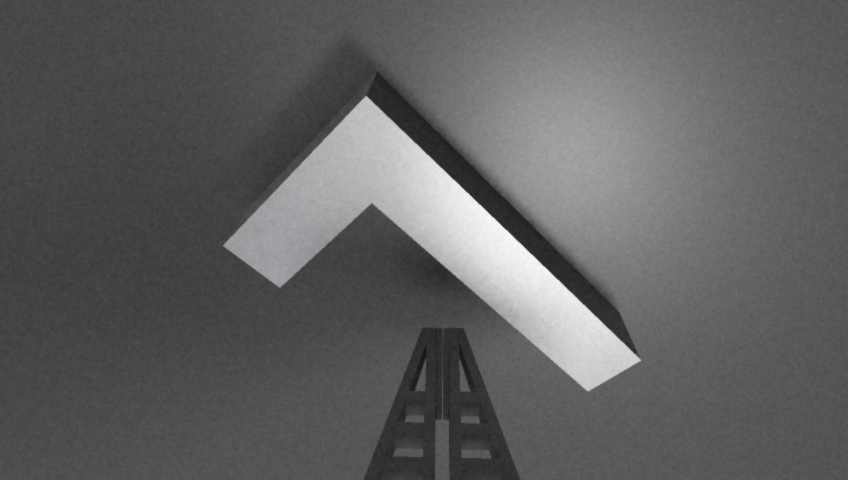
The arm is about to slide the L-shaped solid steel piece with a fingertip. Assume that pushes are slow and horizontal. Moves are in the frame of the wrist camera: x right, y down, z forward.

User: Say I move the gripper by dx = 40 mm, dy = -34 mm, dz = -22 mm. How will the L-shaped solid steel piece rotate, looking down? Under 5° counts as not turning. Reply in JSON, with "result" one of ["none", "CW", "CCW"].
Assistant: {"result": "CCW"}

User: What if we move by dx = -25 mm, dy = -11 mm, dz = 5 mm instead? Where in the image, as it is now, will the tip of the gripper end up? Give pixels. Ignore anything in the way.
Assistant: [348, 288]
